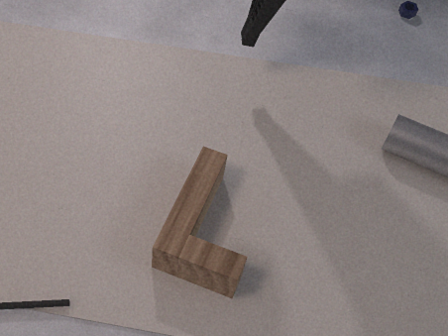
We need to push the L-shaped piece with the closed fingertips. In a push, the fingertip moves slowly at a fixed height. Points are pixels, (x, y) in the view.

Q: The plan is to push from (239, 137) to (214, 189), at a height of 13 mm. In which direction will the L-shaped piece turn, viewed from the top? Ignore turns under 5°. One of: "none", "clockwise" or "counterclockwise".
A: none
